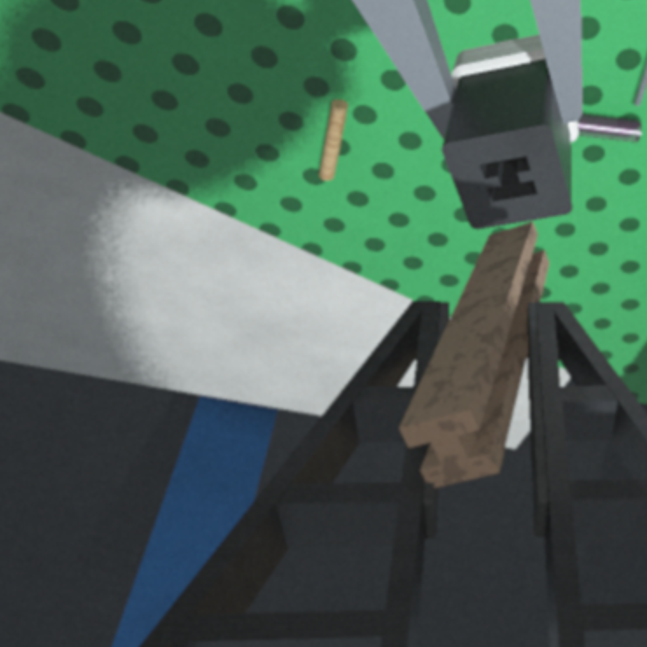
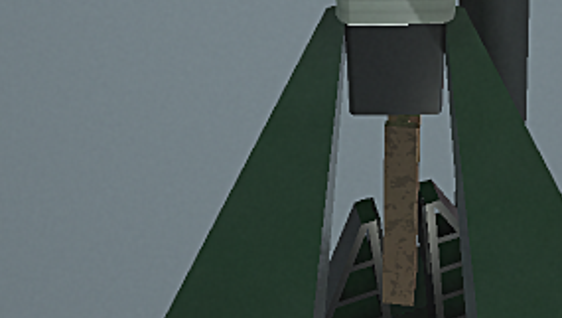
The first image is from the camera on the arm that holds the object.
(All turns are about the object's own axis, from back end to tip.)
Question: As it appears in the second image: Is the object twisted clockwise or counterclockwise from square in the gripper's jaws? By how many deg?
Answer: clockwise, 23°
